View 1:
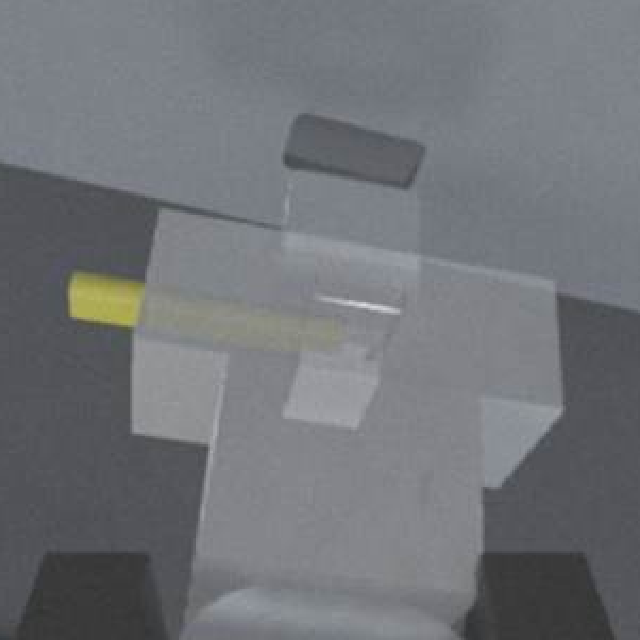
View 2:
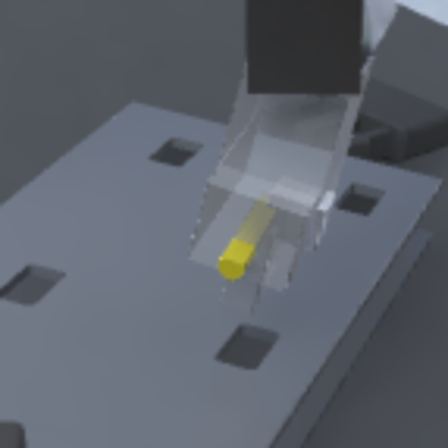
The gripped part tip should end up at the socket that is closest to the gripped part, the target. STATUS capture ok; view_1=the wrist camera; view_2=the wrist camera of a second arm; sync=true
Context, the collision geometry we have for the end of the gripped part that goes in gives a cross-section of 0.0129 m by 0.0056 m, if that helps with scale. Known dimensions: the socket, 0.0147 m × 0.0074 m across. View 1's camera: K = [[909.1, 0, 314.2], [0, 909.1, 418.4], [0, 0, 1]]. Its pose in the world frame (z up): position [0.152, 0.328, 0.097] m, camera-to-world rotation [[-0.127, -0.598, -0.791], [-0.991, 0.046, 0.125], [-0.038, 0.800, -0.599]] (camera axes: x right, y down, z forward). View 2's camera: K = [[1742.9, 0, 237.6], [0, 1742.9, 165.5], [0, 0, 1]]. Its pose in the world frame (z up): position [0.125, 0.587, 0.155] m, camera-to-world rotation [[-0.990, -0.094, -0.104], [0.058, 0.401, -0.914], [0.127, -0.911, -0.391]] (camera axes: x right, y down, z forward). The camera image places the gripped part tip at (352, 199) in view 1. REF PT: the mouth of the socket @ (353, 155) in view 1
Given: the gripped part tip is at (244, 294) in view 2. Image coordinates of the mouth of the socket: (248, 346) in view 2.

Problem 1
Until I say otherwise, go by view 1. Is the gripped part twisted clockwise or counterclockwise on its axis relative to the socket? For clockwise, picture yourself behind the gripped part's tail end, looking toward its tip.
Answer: Counterclockwise
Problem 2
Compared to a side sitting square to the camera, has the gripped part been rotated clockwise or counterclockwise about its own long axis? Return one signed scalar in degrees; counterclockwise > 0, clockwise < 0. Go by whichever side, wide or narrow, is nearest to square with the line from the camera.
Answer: -9.4
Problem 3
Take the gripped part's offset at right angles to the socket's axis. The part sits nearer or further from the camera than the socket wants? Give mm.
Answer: Nearer, 1.9 mm.
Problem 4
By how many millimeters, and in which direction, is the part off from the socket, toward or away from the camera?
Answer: 1.9 mm toward the camera
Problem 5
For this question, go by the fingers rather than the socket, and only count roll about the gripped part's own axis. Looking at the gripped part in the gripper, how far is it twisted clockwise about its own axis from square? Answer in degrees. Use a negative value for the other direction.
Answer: 10.4
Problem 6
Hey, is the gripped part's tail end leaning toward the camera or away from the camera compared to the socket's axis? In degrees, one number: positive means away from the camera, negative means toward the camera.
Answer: 6.8
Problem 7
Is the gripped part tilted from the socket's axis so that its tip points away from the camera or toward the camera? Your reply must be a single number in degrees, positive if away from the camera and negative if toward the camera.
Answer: -6.8
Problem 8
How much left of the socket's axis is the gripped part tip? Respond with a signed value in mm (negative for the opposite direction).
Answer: 0.1
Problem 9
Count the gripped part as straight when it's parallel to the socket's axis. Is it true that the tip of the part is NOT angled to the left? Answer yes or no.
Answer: yes
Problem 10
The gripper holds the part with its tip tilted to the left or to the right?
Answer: The tip is tilted to the right.
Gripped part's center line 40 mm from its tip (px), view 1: (323, 578)
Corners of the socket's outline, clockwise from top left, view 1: (296, 110), (429, 144), (406, 197), (279, 166)
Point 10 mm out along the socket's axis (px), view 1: (352, 217)
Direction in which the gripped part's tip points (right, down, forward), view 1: [0.08, -0.86, 0.50]
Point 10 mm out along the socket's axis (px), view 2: (255, 293)
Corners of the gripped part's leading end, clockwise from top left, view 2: (238, 273), (268, 284), (250, 317), (219, 305)
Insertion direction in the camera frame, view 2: [-0.13, 0.91, 0.39]
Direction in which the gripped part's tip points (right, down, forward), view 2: [-0.24, 0.87, 0.43]
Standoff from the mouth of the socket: 9.4 mm
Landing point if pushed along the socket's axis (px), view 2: (236, 345)
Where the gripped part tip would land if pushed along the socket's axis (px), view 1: (353, 141)
